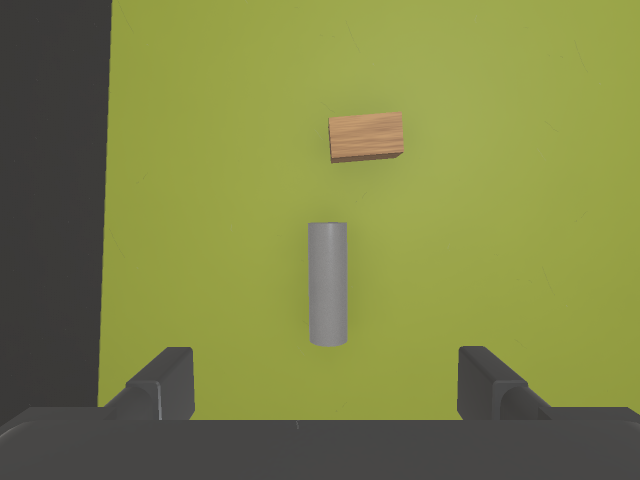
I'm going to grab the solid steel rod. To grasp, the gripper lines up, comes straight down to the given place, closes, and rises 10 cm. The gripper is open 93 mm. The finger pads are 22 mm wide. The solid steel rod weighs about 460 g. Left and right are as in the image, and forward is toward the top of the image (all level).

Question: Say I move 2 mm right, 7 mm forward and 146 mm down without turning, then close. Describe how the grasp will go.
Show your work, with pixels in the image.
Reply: Open fingertips: (266, 279) and (387, 279)
Their height above the table: 6 mm
Way in: clear.
The fingers overlap it by 23 mm from their tips.
Width at the pads: 28 mm
Once gripped, the pads press on it head-on.
Weight: about 460 g
Center of mass: (327, 281), 0 mm horizontally from the middle of where it's gripped
The pads can hold that.
Answer: It's held firmly, and lifts cleanly.
